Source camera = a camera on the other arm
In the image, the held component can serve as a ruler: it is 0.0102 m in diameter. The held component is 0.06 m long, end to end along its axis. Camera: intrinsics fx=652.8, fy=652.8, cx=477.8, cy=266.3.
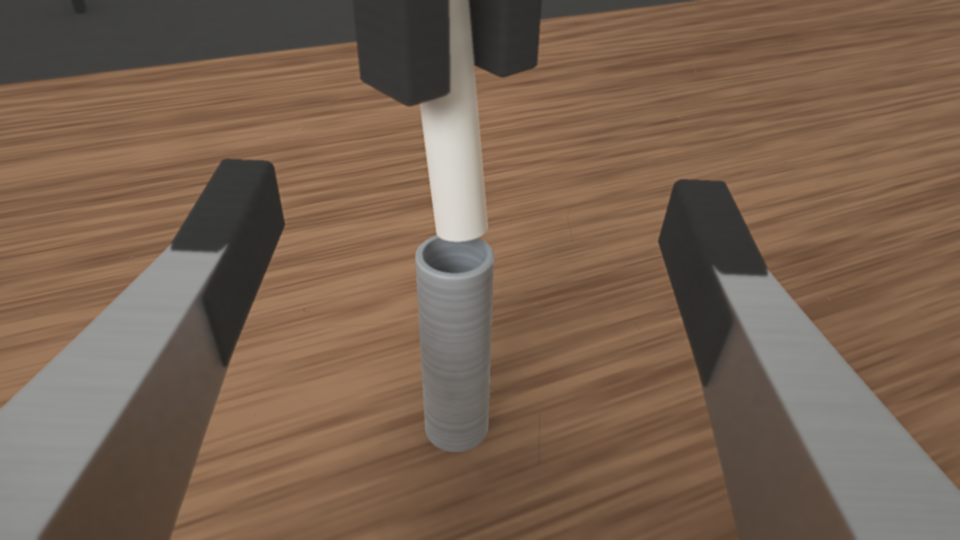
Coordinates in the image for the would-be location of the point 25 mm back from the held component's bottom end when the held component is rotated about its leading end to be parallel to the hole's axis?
(461, 110)

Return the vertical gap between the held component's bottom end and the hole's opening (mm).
3.5 mm

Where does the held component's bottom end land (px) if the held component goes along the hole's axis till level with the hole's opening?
(462, 244)

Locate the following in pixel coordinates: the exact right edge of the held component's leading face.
(488, 227)

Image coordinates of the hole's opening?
(454, 253)

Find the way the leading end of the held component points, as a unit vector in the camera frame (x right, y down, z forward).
[0.08, 0.87, 0.48]

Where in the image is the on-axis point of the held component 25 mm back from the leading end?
(448, 103)

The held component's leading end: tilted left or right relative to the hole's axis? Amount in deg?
Right, 5°

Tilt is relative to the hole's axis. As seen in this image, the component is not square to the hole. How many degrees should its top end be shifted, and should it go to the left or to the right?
5 degrees, to the right

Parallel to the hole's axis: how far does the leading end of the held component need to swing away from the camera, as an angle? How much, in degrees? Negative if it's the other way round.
9

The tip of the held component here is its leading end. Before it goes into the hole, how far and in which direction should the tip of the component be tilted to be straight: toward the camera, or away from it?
9° away from the camera

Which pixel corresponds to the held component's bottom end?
(462, 229)

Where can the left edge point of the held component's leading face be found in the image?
(436, 231)

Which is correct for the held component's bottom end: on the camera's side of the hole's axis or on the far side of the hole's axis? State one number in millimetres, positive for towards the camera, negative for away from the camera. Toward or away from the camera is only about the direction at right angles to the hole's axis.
-3.1

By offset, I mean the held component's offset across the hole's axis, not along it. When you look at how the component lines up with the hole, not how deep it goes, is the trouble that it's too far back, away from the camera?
Yes

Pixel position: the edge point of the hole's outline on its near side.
(454, 273)

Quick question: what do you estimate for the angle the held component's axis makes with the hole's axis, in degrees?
10°
